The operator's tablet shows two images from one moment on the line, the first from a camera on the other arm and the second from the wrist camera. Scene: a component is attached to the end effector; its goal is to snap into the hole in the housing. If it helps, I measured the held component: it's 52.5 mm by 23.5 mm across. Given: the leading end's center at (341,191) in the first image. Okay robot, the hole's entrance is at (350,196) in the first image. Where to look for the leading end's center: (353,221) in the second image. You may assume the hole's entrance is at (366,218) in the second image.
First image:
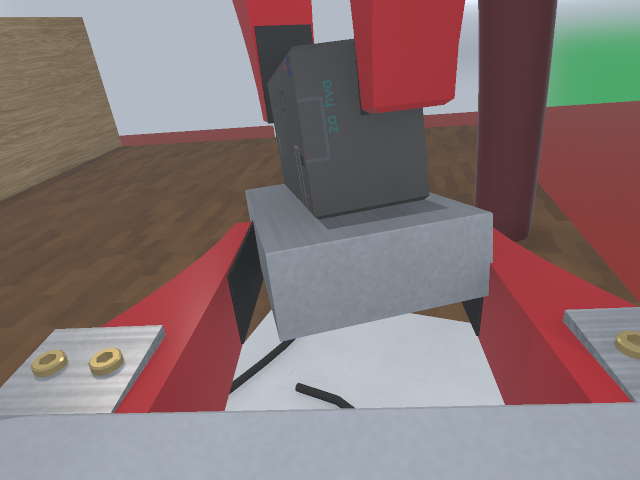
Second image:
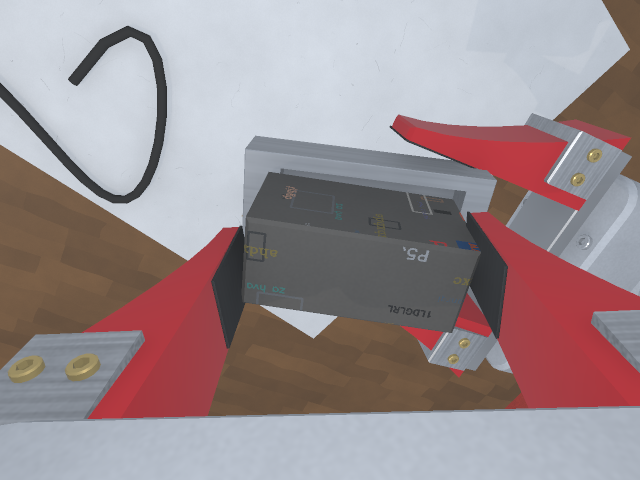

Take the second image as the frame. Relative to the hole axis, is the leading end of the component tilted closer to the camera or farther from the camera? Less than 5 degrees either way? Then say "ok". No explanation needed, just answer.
ok

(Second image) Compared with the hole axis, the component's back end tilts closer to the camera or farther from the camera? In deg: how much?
1 degree farther

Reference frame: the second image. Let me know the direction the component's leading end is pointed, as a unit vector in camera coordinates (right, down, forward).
[0.06, -0.47, 0.88]

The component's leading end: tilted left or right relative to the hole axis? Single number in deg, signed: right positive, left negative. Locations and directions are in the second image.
1

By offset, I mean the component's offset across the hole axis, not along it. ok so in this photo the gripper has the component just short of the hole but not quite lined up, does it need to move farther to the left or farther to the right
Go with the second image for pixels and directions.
farther to the right

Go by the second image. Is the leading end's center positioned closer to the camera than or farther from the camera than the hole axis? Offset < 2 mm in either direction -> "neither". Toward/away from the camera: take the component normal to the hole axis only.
neither

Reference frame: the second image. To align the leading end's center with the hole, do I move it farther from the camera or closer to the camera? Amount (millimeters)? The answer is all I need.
0 mm

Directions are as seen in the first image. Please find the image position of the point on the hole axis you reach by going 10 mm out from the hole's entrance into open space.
(345,155)

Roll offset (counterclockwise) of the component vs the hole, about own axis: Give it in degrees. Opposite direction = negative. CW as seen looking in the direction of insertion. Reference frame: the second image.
-1

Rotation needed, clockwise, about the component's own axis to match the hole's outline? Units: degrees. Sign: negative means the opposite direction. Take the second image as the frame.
-1

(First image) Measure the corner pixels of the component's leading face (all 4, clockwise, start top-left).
(287,186), (355,174), (424,199), (319,219)

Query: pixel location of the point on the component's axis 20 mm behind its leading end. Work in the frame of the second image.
(354,255)

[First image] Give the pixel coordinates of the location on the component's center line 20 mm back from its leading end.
(330,110)

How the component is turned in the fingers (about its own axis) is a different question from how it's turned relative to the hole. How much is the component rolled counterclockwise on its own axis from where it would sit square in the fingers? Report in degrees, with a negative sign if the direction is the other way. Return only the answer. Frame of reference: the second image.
-13

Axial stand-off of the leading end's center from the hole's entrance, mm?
1 mm

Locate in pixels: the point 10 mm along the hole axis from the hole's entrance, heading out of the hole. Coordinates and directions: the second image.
(368,233)

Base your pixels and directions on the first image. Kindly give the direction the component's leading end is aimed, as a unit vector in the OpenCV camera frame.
[0.15, 0.95, 0.27]

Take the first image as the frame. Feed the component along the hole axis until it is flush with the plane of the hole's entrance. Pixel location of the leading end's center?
(341,194)

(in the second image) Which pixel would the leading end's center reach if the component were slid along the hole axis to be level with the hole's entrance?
(353,220)
